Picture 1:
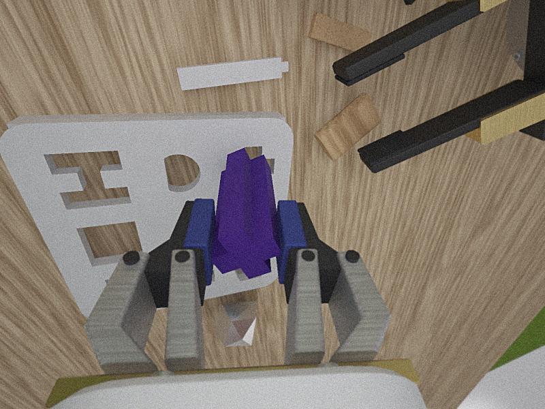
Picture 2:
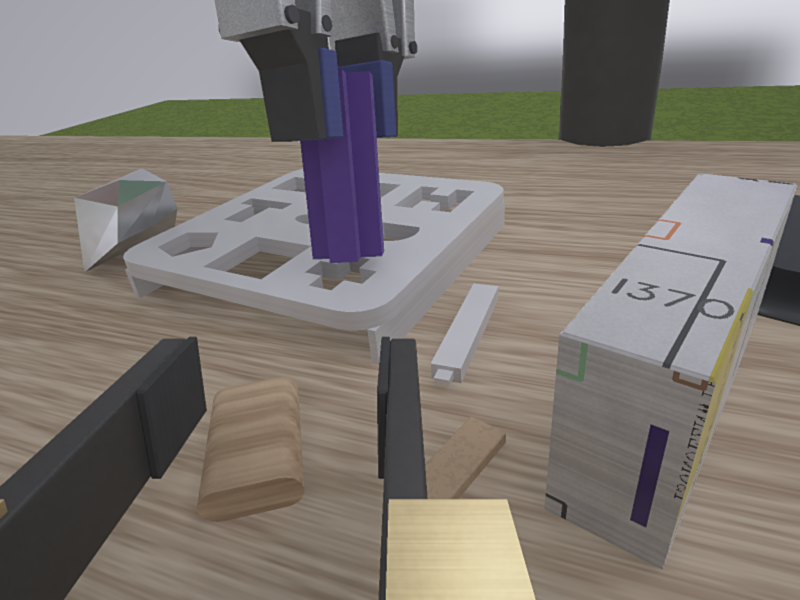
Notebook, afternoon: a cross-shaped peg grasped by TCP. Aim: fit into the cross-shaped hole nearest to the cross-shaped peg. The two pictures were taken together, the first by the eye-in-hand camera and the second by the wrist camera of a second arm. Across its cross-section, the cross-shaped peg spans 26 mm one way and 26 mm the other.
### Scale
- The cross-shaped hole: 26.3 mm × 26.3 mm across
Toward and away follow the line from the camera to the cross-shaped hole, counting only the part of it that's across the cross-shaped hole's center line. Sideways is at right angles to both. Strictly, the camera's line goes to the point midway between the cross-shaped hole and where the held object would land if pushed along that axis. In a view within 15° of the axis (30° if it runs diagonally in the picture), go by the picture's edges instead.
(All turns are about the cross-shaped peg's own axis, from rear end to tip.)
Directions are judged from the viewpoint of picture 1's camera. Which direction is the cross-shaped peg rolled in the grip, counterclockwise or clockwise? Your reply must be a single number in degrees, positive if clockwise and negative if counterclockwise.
-26.6
